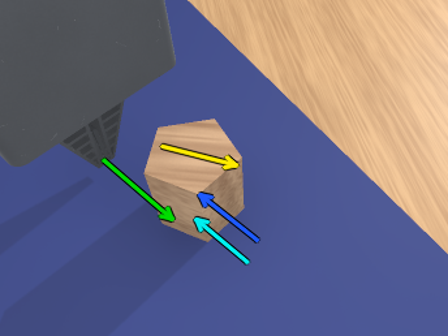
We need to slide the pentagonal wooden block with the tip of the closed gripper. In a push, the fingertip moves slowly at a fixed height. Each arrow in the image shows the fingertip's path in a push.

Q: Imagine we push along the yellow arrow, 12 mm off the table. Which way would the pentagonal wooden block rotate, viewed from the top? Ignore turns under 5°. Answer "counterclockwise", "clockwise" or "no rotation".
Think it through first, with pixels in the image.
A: The push goes from (162, 146) to (236, 165).
In the image, it goes mostly right.
The center of mass is at (197, 181). Projected to the push's height, it's at (199, 191).
The push's line passes above the center of mass.
Pushing right, above the center of mass, turns it clockwise.
Answer: clockwise
